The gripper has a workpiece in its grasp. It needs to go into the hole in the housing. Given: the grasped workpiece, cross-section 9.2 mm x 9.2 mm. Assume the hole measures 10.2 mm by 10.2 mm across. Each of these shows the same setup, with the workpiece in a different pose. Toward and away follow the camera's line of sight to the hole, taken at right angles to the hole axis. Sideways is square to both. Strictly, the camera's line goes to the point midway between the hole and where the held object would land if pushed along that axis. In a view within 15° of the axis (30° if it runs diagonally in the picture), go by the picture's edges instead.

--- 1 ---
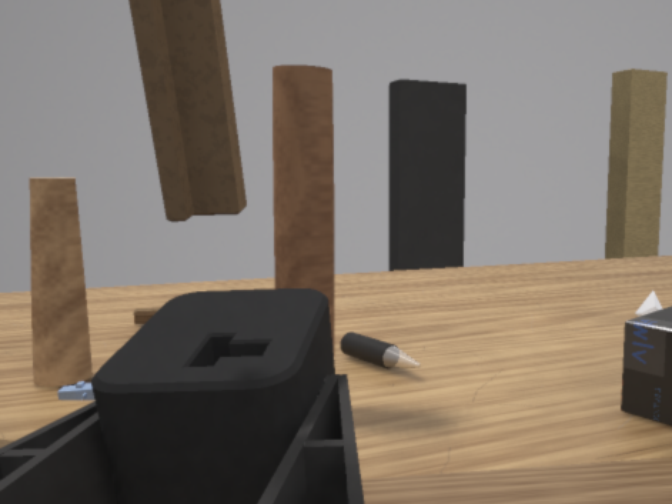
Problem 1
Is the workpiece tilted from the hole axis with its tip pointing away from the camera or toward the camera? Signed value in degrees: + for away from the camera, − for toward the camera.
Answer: 0

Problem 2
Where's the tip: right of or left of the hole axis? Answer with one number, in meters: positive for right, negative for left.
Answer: 0.0000

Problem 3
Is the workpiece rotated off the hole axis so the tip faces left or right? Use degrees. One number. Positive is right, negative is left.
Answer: 0

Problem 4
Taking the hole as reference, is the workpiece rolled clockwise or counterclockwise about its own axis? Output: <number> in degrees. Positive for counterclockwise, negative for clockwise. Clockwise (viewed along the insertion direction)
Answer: 0

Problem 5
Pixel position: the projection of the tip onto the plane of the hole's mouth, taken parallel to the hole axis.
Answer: (232, 348)

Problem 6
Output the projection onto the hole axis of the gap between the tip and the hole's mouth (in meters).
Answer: 0.0218 m

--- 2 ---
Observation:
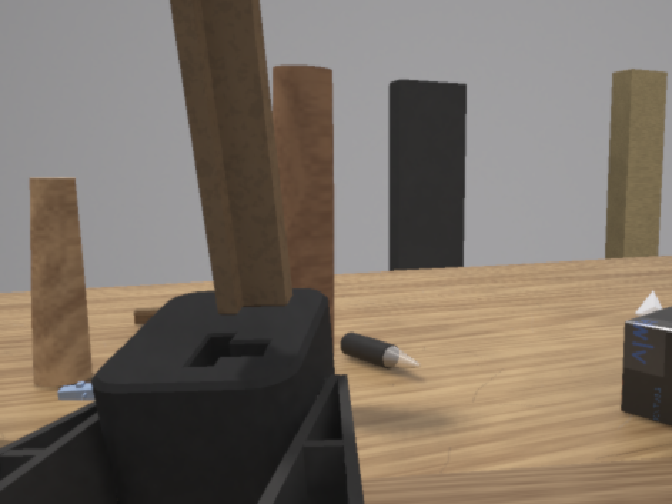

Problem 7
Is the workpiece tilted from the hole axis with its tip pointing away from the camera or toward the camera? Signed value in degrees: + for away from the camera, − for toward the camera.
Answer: 1

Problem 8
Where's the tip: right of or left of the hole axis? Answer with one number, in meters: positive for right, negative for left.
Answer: 0.0049

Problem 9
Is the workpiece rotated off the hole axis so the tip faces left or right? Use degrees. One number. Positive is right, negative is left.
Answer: 0

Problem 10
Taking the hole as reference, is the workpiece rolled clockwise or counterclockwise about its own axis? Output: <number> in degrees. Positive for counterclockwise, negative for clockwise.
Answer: -2

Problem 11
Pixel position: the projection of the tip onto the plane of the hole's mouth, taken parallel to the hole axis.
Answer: (265, 347)

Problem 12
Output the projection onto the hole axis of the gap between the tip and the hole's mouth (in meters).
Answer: 0.0075 m

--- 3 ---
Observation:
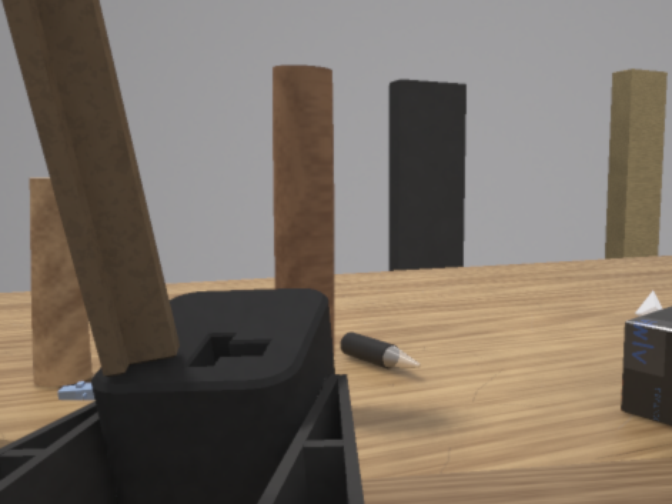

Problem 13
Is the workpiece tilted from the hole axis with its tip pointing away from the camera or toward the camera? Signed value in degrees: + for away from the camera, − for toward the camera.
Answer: -4

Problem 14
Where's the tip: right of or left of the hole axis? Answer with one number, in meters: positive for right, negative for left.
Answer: -0.0121

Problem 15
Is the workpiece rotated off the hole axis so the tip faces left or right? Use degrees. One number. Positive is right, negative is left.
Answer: 3

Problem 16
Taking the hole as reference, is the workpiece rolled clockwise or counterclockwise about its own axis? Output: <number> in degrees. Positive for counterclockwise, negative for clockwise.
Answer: 14

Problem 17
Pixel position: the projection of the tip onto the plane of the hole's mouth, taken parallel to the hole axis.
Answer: (146, 362)

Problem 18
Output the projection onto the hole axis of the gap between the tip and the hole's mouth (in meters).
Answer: 0.0006 m

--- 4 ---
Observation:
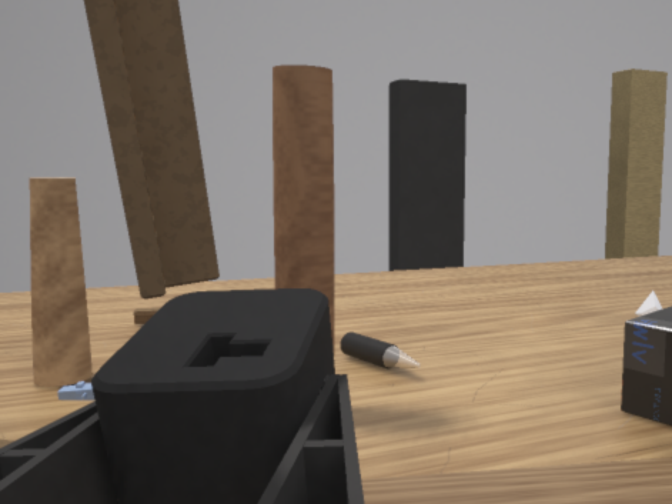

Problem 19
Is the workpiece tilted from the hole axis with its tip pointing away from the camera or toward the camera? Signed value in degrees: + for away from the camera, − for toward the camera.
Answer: 0

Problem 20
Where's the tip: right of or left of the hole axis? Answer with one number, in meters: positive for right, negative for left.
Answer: -0.0052

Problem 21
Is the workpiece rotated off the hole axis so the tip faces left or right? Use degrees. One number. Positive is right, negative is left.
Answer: 0

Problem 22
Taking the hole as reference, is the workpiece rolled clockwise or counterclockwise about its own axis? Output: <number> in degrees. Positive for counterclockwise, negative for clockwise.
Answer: 23

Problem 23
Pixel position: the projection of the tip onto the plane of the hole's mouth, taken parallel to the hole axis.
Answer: (200, 392)

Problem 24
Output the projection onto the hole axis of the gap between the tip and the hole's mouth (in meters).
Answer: 0.0163 m

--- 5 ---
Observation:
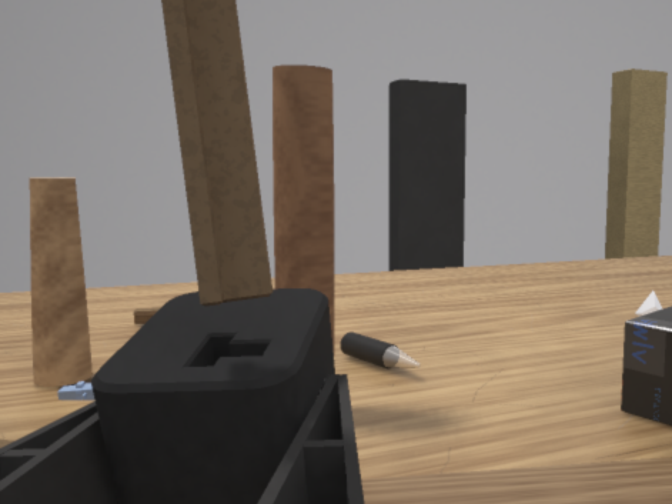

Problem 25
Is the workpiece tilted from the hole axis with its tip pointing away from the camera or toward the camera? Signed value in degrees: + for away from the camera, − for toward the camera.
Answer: -18

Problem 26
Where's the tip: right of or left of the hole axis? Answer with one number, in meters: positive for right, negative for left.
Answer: 0.0021

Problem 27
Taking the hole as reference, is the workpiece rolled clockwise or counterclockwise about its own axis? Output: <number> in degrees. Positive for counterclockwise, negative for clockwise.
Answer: 13

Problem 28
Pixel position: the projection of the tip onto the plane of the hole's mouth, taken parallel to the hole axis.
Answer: (248, 359)

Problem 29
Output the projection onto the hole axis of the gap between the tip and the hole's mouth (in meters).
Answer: 0.0097 m

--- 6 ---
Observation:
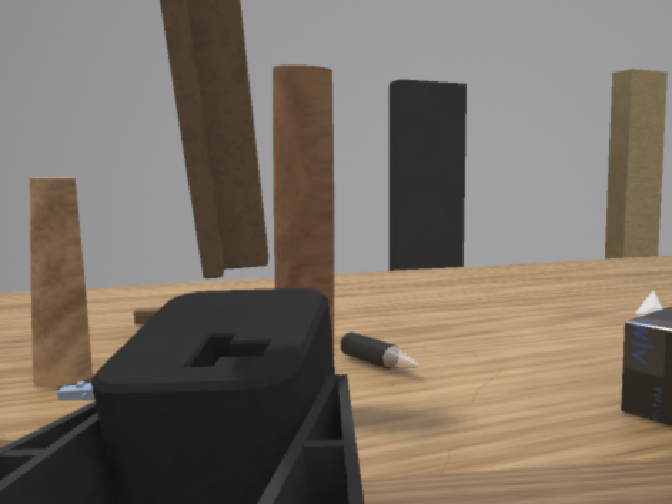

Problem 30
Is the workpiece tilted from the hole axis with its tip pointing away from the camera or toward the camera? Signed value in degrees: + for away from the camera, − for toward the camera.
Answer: 5

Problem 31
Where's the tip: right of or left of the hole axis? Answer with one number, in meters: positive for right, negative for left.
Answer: 0.0026

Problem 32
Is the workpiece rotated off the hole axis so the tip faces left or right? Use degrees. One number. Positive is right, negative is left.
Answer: 0

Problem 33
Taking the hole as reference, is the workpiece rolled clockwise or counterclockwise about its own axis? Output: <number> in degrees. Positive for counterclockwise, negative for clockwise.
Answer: 13

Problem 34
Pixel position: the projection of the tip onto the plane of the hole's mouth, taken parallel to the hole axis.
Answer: (247, 335)

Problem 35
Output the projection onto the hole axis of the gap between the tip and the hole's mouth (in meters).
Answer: 0.0122 m

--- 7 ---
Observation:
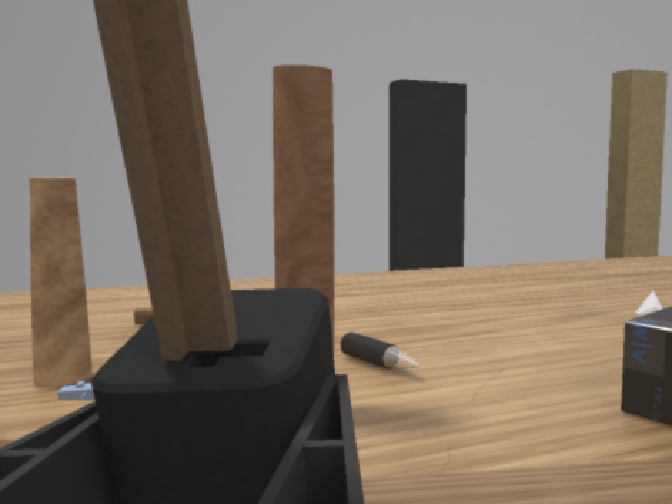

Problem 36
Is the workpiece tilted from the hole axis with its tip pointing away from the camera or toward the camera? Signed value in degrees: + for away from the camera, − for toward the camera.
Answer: 0

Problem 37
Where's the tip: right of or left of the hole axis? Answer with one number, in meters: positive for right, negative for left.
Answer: -0.0038

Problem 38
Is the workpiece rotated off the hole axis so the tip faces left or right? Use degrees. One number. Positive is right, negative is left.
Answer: 0

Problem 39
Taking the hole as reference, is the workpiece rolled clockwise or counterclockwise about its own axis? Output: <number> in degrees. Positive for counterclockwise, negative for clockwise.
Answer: -1

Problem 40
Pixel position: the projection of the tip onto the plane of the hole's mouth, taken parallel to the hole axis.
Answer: (205, 348)

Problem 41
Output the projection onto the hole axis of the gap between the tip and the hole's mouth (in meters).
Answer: 0.0002 m

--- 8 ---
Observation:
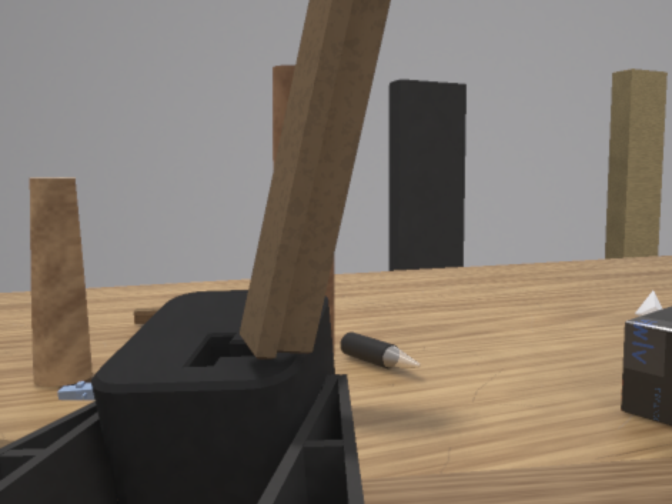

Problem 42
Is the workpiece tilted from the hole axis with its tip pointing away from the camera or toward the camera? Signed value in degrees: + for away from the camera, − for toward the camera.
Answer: -6

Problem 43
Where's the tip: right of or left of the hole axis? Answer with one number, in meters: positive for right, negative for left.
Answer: 0.0065

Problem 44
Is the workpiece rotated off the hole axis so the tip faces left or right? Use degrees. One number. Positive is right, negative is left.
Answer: -18

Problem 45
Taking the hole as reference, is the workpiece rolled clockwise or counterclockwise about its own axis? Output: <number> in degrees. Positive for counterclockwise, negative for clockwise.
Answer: 30

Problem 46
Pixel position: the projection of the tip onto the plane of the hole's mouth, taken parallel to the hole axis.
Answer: (279, 361)

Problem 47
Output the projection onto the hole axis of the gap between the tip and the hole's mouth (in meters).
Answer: 0.0021 m
